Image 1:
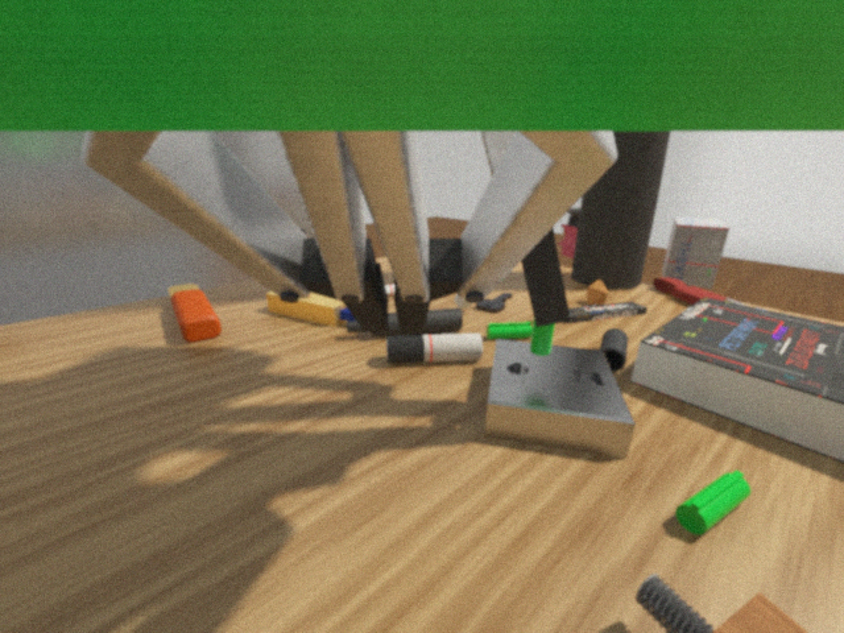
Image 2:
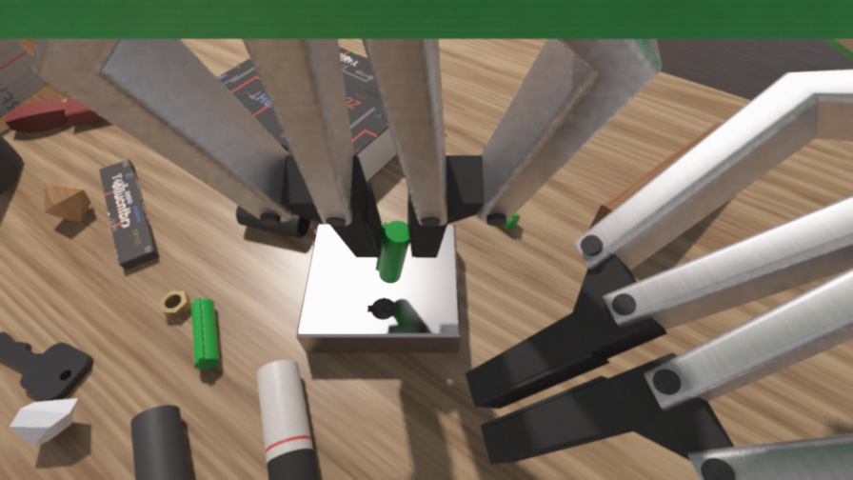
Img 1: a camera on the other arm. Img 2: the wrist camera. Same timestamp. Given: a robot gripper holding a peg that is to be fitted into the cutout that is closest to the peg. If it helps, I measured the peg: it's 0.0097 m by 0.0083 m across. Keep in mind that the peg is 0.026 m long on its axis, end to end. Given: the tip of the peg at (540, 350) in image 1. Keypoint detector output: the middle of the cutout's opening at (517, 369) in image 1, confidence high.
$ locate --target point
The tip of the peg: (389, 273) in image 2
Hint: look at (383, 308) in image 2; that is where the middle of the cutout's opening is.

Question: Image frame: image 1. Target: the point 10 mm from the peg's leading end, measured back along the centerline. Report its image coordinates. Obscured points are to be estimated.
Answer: (543, 329)
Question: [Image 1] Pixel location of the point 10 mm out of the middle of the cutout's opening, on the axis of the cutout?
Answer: (520, 348)
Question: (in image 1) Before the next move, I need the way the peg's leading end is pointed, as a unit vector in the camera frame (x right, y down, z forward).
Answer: [0.04, 0.86, 0.51]
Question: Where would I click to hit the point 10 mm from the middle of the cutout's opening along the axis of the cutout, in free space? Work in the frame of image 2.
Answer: (381, 295)
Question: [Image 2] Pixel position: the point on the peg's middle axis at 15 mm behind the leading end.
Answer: (394, 250)
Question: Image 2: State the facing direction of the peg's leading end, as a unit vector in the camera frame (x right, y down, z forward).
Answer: [-0.17, 0.57, 0.80]
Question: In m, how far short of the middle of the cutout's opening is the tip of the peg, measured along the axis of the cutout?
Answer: 0.012 m
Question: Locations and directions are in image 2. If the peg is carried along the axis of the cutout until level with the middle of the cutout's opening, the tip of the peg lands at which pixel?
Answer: (392, 289)
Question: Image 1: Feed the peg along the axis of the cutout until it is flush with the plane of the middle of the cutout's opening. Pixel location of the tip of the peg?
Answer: (536, 374)
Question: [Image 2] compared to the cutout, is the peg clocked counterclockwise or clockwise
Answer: clockwise
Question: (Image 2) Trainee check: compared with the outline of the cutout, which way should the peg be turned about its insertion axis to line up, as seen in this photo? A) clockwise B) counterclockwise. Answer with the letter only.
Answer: B
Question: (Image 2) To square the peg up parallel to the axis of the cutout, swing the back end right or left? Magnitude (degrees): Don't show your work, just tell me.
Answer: 10° left
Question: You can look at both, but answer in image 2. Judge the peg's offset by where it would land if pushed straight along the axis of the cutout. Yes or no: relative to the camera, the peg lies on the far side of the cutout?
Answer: Yes
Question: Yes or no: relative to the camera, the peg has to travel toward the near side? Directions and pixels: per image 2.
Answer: Yes
